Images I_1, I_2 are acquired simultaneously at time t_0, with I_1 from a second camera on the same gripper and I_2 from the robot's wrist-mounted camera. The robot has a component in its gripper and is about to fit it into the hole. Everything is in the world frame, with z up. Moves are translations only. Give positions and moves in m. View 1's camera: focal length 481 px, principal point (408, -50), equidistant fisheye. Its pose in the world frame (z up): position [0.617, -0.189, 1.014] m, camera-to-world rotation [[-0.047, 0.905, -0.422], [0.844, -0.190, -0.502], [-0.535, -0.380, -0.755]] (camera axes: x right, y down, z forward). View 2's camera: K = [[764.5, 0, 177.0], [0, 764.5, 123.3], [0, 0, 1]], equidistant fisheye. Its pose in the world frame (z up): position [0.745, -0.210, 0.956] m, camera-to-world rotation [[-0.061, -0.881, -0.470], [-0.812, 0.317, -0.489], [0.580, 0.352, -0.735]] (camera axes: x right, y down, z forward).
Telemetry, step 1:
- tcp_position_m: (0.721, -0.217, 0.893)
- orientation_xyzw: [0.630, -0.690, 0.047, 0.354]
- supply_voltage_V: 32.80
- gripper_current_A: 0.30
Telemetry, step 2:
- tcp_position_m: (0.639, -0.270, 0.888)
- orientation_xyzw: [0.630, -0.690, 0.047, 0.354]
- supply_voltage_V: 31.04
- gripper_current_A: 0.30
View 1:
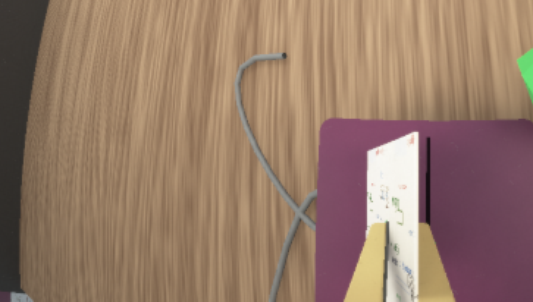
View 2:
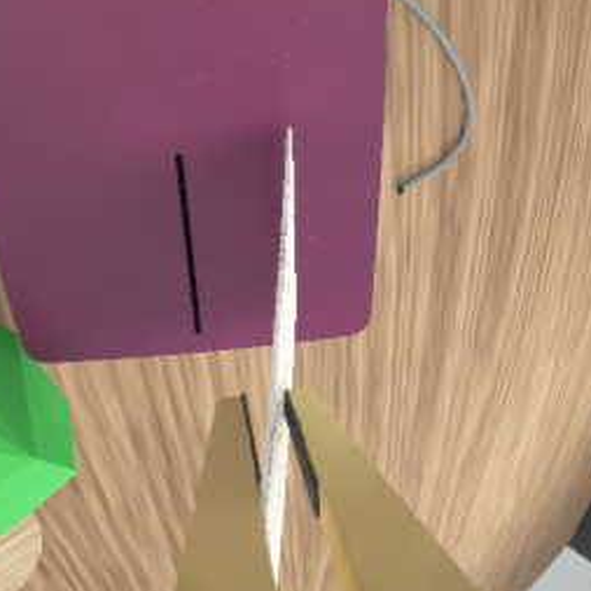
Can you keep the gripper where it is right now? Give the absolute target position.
(0.639, -0.270, 0.888)
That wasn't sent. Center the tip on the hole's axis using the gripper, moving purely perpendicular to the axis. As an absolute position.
(0.632, -0.250, 0.875)
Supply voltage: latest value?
31.04 V
